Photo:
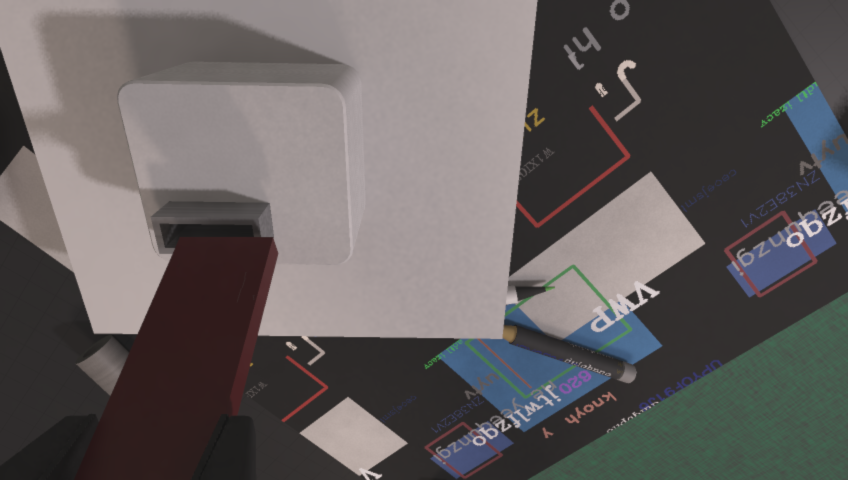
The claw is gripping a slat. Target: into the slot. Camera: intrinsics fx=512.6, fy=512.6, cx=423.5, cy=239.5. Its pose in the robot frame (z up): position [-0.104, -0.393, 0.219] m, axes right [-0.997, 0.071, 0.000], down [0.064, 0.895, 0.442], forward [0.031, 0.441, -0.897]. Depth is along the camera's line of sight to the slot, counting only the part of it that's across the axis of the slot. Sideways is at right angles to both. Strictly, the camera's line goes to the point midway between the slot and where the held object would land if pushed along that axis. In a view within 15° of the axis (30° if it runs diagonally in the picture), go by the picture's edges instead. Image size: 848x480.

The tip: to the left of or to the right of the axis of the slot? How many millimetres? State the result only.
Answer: right, 5.5 mm
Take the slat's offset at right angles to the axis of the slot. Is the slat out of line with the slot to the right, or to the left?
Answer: right
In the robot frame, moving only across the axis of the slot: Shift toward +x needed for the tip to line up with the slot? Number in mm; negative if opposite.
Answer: +7.3
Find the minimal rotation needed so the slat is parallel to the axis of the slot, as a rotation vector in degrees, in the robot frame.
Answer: [21, -2, 0]
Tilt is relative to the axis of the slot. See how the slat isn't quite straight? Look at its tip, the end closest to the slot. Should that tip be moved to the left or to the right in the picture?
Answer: Right
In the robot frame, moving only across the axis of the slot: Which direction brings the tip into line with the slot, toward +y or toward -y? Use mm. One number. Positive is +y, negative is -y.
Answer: -0.7
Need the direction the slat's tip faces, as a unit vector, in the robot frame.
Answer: [-0.03, -0.37, -0.93]
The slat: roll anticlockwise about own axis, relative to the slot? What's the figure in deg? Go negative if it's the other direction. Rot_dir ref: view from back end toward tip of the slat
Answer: +1
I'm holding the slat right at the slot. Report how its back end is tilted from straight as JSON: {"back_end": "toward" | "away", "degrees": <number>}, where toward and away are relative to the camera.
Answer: {"back_end": "away", "degrees": 16}
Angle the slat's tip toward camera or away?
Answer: away
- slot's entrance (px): [208, 236]
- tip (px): [230, 244]
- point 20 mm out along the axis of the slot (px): [174, 274]
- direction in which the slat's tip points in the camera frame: [0.00, -0.74, 0.67]
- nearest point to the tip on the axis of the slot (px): [201, 244]
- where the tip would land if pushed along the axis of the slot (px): [236, 237]
